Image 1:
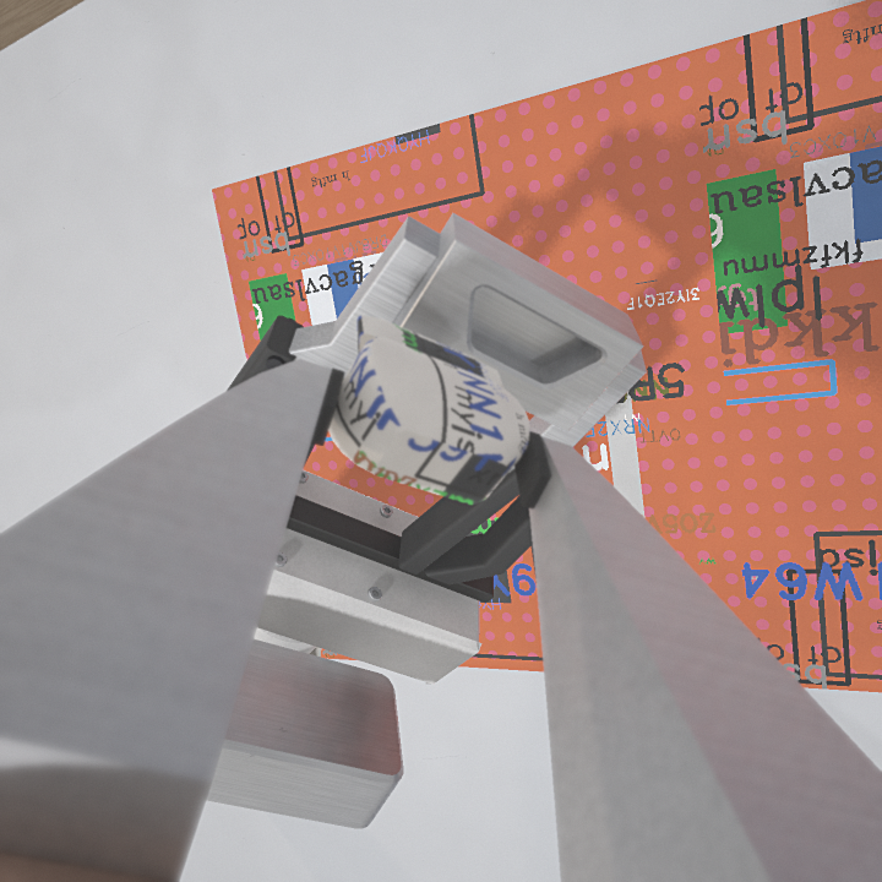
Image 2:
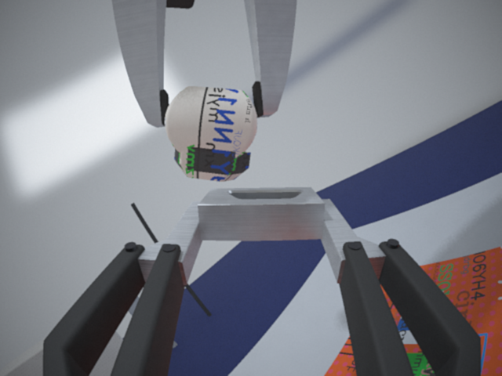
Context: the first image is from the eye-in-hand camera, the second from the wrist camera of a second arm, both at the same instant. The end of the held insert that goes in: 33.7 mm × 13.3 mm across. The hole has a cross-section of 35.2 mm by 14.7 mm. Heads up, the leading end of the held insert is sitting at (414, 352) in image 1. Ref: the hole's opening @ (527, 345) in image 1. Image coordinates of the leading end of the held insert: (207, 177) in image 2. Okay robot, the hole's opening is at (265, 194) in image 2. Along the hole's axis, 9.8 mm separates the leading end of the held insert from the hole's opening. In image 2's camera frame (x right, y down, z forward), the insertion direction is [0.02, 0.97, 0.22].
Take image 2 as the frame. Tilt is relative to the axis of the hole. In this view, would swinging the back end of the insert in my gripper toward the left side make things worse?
No
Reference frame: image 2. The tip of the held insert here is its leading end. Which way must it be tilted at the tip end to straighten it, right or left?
right
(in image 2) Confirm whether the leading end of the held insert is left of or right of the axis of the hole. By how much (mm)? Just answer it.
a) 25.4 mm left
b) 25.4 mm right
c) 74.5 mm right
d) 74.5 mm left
a
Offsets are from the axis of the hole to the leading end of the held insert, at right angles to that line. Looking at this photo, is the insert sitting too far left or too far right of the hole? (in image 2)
It's sitting too far left.
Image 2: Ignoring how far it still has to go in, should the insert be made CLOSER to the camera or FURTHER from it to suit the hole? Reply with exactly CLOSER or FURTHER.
FURTHER
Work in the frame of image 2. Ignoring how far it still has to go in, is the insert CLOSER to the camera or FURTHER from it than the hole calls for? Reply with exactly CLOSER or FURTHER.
CLOSER
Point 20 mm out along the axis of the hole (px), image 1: (538, 394)
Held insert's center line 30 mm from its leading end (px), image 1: (435, 444)
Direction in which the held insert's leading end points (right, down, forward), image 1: [-0.15, -0.65, 0.75]
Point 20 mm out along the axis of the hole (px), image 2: (265, 150)
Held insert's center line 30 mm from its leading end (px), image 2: (214, 106)
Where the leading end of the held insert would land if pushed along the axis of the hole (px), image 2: (208, 200)
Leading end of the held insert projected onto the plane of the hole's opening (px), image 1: (415, 330)
